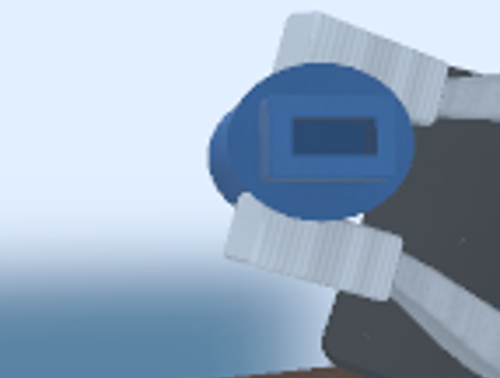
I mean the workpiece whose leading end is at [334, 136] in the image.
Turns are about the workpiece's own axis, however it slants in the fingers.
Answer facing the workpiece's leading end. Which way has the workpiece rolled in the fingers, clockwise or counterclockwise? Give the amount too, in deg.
Counterclockwise, 16°
